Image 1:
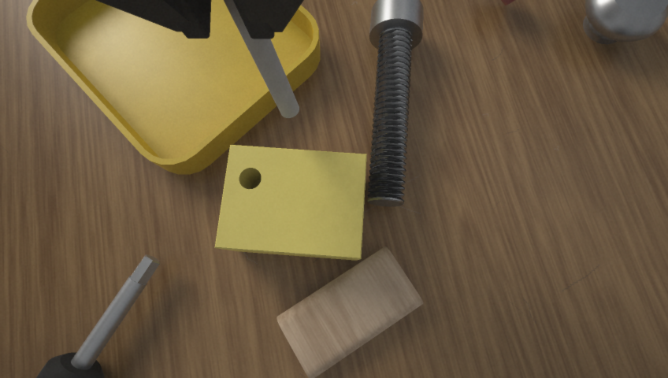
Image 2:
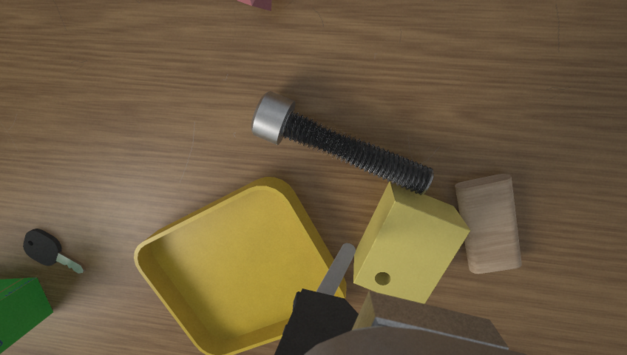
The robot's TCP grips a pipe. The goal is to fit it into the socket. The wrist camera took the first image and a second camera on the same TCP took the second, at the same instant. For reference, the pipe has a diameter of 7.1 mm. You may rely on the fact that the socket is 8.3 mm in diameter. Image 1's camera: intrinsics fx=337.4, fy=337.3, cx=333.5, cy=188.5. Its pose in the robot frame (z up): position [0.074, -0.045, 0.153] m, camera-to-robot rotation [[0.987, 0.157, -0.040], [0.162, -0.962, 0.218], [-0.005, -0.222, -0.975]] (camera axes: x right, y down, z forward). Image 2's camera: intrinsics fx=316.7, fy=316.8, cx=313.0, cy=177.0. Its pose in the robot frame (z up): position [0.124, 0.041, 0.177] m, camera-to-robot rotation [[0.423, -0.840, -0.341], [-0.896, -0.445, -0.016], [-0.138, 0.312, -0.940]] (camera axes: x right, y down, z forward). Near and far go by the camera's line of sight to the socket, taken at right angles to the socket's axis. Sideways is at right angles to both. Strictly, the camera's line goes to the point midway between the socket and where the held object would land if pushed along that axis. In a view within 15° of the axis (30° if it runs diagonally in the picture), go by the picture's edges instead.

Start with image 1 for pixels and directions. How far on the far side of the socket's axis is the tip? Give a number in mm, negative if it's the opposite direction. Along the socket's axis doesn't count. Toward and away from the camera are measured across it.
+13.1
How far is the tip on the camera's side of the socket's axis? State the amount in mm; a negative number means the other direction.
-13.1
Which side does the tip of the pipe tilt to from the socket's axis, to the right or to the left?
Right
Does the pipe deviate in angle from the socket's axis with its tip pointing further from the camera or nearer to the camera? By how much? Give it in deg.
17 degrees nearer
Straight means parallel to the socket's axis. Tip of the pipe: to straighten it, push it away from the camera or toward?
Away
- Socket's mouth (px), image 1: x=250, y=178
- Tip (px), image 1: x=290, y=110
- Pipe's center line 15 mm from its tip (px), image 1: x=276, y=80
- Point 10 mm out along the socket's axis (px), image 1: x=243, y=171
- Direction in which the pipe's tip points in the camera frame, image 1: [0.18, 0.44, 0.88]
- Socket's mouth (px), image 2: x=382, y=278
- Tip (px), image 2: x=348, y=249
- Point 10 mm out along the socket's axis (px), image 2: x=384, y=290
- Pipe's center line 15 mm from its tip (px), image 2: x=338, y=268
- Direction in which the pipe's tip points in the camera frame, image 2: [0.40, -0.39, 0.83]
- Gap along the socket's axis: 8.3 mm
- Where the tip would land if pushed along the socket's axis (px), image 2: x=349, y=240
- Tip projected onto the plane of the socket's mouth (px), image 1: x=292, y=119
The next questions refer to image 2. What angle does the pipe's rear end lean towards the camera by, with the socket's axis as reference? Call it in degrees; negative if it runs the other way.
-5
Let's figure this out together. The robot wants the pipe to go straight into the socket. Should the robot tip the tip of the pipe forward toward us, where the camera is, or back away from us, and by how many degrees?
Back away from us, 5 degrees.
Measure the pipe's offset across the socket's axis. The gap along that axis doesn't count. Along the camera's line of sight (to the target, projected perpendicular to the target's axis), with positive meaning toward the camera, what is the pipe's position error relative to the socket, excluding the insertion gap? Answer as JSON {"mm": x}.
{"mm": 22.7}
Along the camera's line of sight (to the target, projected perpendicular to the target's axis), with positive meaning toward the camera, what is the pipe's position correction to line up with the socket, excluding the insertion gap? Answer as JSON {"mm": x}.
{"mm": -22.7}
